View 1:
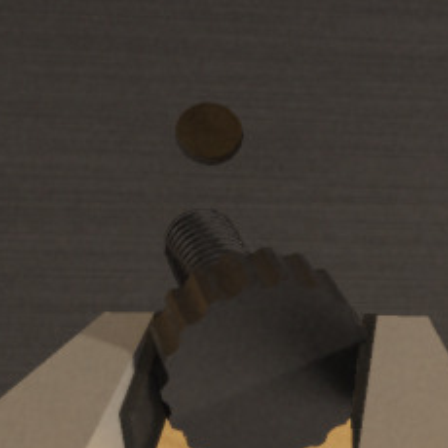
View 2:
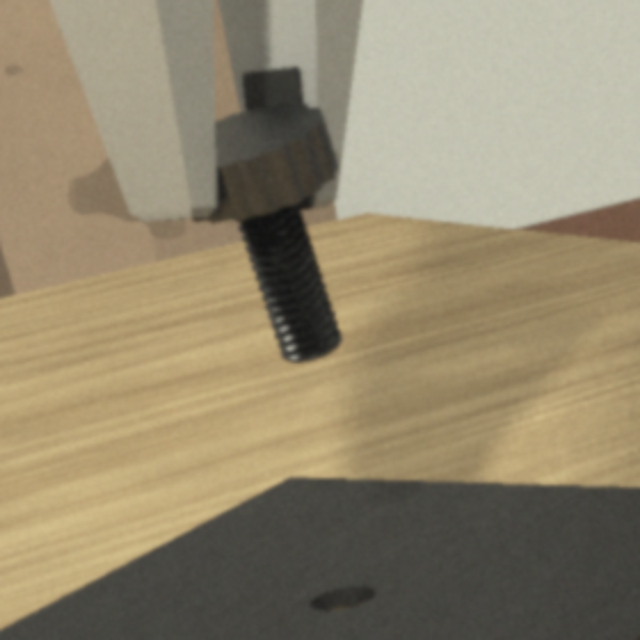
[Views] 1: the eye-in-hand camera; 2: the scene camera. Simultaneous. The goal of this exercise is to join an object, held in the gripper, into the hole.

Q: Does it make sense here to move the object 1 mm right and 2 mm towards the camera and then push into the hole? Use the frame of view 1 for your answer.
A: Not yet. That move goes the wrong way. Tilt the object's back end 13.1° left, pivoting on its tip. Move the object 1 mm right and 2 mm away from the camera. Then push it straight in.

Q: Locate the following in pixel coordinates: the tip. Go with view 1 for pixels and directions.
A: (199, 241)

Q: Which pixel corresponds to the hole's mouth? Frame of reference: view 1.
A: (209, 134)

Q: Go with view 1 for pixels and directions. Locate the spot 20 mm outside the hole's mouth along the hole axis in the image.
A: (209, 189)

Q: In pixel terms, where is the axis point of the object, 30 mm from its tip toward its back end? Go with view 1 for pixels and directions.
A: (258, 356)

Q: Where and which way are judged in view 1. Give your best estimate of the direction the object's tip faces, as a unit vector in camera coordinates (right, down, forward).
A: [-0.36, -0.52, 0.77]

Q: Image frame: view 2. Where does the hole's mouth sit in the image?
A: (342, 598)

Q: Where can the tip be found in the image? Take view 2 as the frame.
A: (312, 348)

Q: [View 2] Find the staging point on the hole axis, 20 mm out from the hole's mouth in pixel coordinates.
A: (320, 479)

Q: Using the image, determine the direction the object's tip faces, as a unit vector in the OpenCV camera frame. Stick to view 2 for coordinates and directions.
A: [0.21, 0.84, 0.51]

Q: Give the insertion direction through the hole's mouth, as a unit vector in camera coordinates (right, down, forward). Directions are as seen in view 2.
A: [0.14, 0.94, 0.32]

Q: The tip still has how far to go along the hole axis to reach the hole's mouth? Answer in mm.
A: 41 mm

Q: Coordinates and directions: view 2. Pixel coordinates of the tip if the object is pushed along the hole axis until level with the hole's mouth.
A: (359, 596)

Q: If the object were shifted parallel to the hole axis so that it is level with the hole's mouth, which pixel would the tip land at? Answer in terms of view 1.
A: (201, 119)

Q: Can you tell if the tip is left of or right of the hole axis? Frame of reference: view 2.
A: right

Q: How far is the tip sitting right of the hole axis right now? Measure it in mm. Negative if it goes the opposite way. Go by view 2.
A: 3

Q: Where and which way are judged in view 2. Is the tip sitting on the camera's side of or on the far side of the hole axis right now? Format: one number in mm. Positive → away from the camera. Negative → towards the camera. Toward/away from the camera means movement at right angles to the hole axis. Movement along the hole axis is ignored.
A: -1

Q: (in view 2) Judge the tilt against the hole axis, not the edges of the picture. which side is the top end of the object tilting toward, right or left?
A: left

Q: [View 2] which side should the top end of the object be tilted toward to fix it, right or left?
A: right
